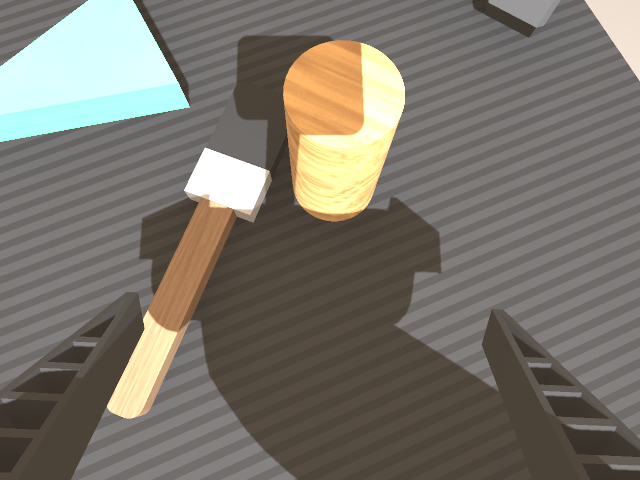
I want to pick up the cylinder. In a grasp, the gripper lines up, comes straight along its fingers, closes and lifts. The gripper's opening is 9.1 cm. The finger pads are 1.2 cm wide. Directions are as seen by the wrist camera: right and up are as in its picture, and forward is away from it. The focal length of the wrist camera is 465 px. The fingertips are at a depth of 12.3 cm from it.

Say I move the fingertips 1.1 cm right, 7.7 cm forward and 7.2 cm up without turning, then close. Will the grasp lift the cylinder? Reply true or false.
true

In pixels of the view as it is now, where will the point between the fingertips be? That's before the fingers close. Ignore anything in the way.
[341, 120]
